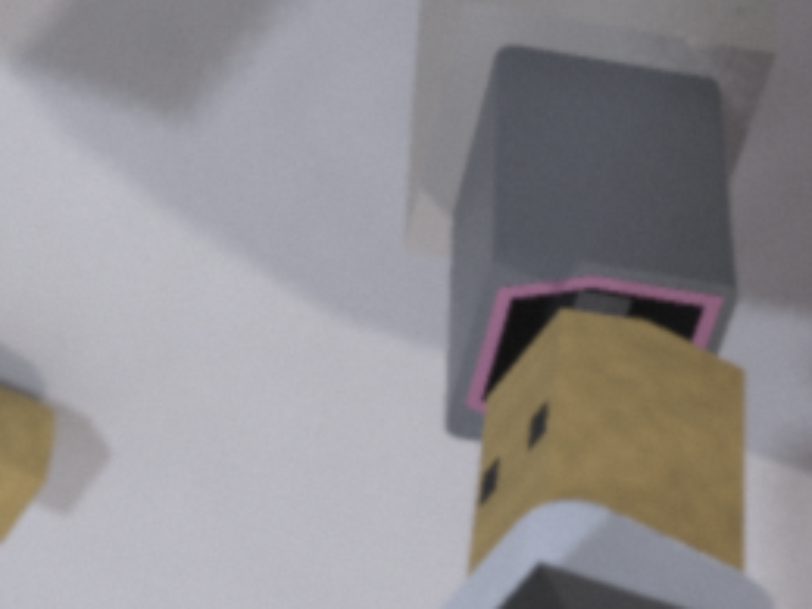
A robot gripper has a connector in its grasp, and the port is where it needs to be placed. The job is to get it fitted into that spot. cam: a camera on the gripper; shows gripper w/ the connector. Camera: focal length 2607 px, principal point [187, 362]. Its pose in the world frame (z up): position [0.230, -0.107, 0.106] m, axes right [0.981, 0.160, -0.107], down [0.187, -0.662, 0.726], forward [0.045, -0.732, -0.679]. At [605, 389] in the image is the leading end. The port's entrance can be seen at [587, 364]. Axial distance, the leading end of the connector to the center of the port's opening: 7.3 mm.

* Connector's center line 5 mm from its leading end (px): [600, 481]
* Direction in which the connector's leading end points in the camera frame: [0.16, -0.67, 0.72]
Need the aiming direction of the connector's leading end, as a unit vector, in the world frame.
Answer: [0.06, -0.06, -1.00]
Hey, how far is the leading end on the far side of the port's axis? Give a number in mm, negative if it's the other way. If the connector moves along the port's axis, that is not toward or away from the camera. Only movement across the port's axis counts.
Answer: -5.3
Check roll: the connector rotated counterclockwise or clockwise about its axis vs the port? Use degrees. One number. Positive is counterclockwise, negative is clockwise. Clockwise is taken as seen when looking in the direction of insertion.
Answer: -18
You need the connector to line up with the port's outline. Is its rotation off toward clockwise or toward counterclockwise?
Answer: It's off toward clockwise.
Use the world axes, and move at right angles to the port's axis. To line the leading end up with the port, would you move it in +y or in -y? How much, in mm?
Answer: -y, 5.3 mm
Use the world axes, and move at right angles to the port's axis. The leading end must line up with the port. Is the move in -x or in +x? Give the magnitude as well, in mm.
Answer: +x, 0.8 mm
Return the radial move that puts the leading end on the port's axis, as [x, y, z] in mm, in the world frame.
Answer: [0.8, -5.3, 0.4]
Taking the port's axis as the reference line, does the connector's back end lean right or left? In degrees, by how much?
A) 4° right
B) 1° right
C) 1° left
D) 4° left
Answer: D
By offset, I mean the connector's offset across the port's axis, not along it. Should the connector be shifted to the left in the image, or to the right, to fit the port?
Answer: It should be shifted to the left.
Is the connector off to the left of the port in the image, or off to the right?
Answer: It's off to the right.
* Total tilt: 4°
